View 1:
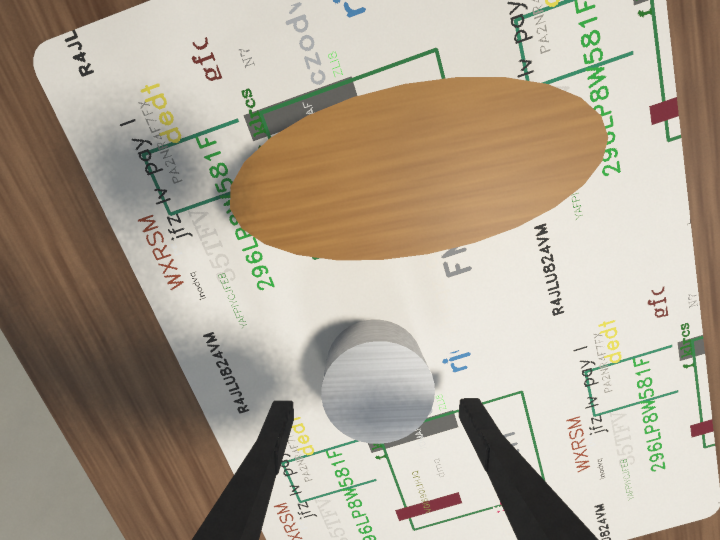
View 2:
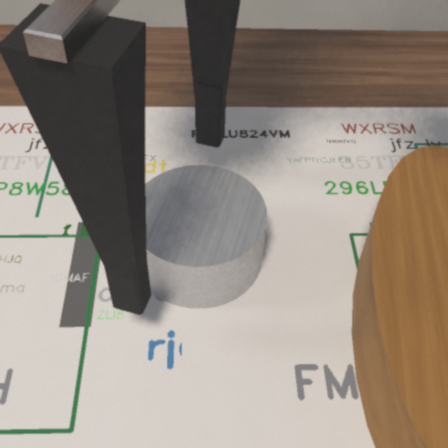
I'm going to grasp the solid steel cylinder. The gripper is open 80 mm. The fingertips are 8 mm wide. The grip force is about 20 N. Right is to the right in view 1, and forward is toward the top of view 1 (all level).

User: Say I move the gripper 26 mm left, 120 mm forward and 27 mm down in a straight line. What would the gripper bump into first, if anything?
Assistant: The oval block
